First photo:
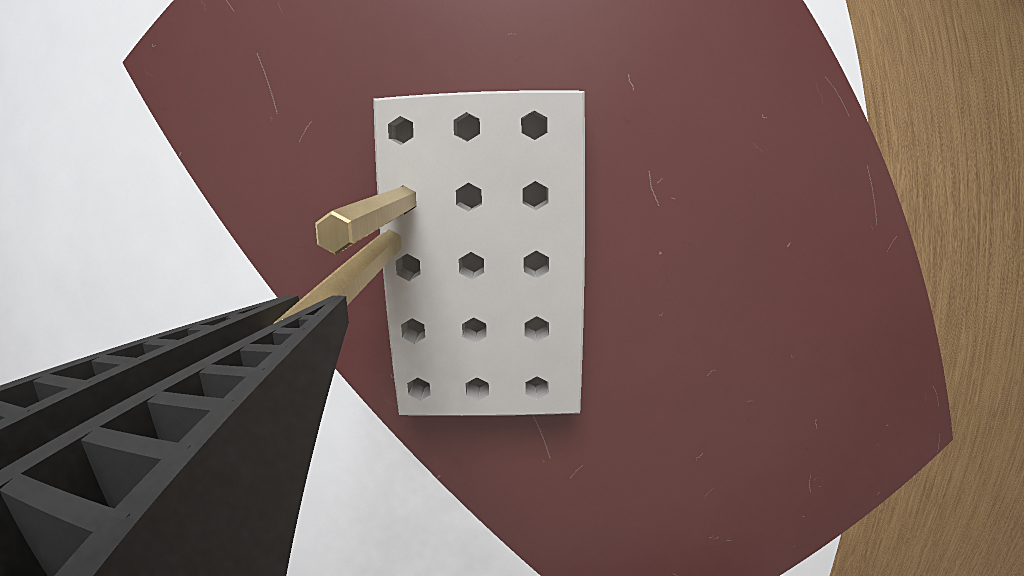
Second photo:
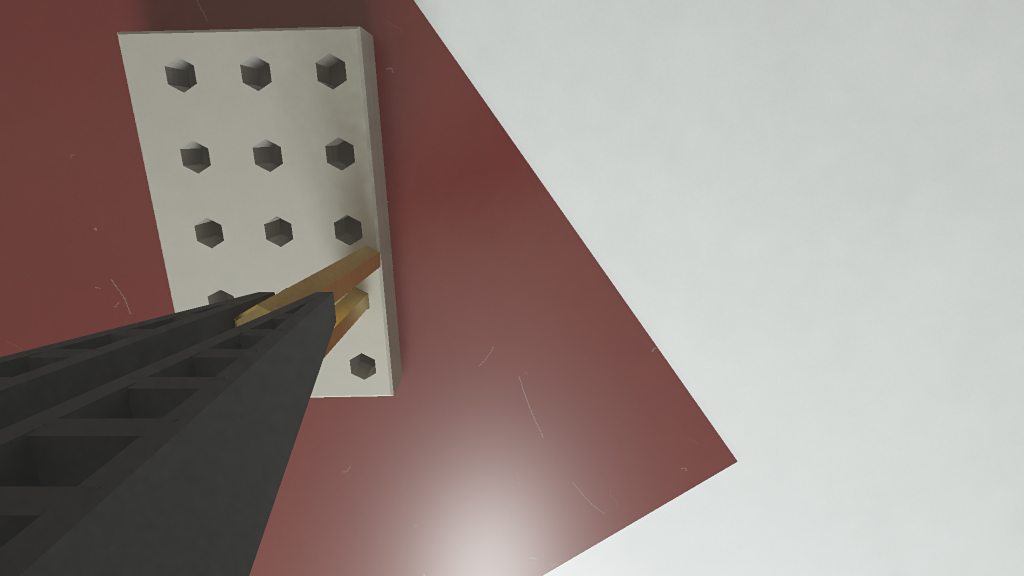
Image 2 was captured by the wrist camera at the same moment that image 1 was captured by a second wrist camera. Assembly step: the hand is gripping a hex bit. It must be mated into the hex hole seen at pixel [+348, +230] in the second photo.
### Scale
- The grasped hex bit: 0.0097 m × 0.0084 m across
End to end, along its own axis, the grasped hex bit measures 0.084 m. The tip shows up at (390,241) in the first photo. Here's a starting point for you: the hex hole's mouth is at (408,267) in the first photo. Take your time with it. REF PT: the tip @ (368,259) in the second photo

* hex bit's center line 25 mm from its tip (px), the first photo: (368,261)
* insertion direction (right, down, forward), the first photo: [0.00, -0.27, 0.96]
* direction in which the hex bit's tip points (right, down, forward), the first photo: [0.04, -0.33, 0.94]
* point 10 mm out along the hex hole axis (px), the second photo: (338,235)
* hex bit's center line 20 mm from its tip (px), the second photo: (352,269)
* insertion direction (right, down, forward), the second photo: [0.00, -0.27, 0.96]
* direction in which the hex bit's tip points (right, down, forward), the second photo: [-0.04, -0.20, 0.98]
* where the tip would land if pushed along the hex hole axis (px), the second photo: (368,258)
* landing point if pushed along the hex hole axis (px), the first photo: (390,241)
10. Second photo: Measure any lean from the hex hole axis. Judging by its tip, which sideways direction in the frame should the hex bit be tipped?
Right
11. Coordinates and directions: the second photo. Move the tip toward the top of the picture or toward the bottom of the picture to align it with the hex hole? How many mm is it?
10 mm up
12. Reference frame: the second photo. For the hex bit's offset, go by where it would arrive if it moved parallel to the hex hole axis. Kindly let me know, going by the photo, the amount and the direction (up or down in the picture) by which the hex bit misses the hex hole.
Down, 10 mm
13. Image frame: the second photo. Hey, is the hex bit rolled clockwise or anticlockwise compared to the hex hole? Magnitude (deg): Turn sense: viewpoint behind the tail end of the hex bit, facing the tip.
1 deg clockwise
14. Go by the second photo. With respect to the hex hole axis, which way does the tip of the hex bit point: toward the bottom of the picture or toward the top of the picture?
down
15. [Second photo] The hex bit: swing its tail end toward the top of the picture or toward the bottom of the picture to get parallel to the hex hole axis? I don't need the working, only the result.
down
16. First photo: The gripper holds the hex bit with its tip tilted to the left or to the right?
The tip is tilted to the right.
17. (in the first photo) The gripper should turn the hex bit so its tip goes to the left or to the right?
So the tip goes to the left.
